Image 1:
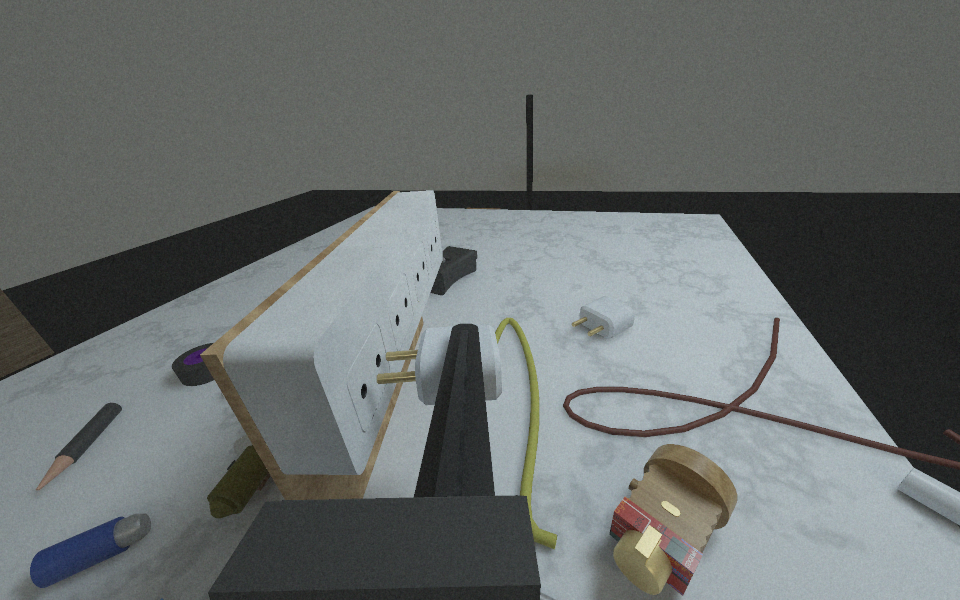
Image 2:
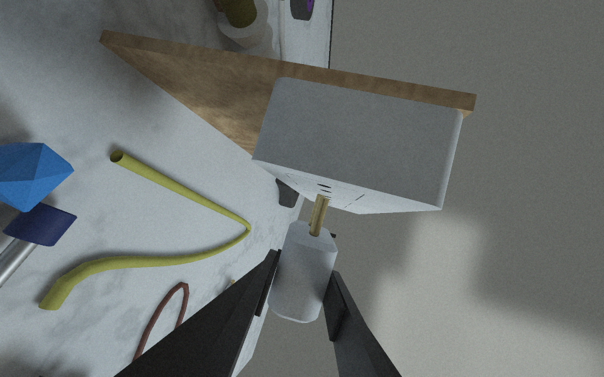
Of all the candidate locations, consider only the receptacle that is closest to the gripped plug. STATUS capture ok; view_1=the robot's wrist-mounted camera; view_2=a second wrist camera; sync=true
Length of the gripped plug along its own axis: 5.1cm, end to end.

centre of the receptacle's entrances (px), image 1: (371, 375)
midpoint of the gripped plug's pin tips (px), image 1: (382, 367)
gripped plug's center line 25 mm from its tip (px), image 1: (438, 363)
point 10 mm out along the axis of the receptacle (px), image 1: (394, 374)
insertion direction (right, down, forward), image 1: [-1.00, 0.04, 0.08]
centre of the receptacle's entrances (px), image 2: (324, 188)
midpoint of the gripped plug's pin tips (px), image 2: (323, 195)
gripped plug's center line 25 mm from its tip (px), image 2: (308, 245)
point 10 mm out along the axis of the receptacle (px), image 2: (318, 210)
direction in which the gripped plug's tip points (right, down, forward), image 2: [0.28, -0.96, -0.04]
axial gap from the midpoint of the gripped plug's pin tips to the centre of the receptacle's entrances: 2.9 mm
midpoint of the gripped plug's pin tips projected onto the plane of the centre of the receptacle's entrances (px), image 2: (324, 189)
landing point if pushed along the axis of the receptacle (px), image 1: (375, 367)

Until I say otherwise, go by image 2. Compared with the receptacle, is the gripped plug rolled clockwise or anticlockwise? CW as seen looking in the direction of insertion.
clockwise

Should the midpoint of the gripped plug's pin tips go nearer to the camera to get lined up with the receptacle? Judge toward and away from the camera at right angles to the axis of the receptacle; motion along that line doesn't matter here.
yes

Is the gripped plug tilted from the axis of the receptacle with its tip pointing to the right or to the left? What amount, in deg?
1.1° right

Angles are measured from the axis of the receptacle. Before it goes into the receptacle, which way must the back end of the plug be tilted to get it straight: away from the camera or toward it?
The back end must be tilted 6.7° toward the camera.

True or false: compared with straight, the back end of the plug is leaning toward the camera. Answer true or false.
false

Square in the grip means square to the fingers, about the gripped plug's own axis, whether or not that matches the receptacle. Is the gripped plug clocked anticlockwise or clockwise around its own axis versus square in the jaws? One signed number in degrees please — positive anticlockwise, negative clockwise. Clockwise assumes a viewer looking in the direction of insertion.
0.0
